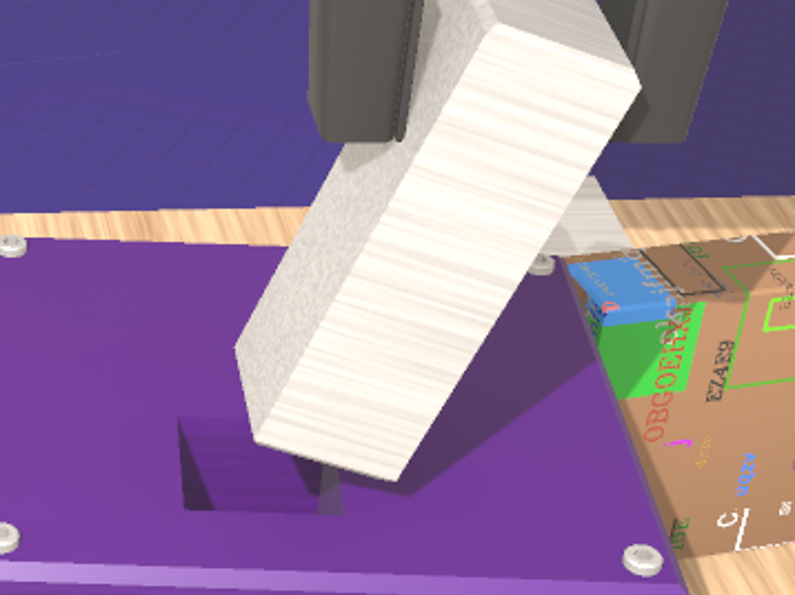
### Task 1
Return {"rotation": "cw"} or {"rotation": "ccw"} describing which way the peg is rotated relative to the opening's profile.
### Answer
{"rotation": "ccw"}

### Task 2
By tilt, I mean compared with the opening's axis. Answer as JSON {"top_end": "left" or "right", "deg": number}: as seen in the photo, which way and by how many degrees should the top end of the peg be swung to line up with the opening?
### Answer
{"top_end": "left", "deg": 20}

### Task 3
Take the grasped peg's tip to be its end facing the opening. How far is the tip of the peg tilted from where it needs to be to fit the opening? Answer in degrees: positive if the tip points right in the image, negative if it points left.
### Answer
-20°

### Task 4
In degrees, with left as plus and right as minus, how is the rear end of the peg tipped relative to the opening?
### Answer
-20°

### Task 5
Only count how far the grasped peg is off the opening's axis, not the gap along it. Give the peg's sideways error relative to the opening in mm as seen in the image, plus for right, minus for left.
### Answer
+5.8 mm

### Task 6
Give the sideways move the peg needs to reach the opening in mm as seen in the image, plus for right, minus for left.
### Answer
-5.8 mm

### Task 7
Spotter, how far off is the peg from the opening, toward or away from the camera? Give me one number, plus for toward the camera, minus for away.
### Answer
+3.2 mm
